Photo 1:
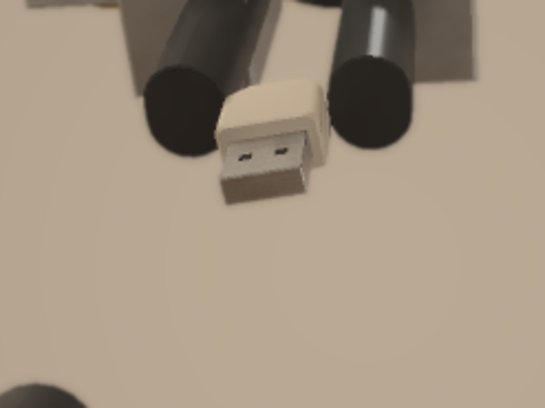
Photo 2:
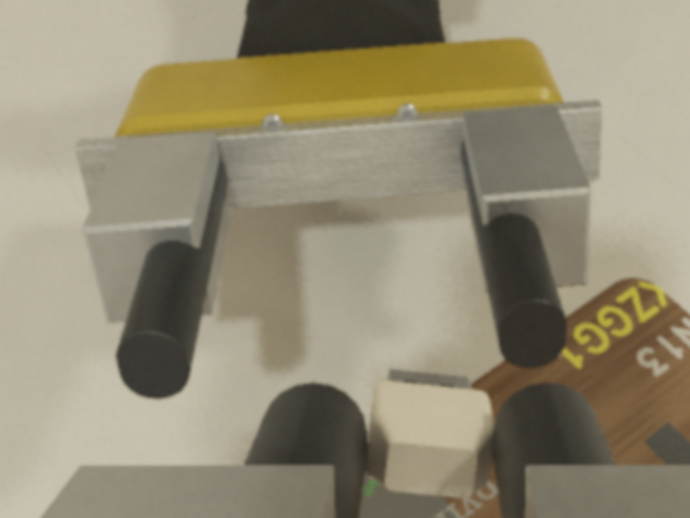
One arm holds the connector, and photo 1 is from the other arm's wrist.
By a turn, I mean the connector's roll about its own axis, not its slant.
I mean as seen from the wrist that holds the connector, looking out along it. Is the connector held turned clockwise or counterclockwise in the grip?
Clockwise

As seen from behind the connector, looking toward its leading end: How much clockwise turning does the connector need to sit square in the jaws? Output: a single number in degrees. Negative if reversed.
-6.7

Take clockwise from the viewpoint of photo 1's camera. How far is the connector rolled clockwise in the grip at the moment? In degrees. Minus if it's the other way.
-6.7

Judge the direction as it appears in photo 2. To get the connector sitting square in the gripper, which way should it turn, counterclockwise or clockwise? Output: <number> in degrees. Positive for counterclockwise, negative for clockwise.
6.7
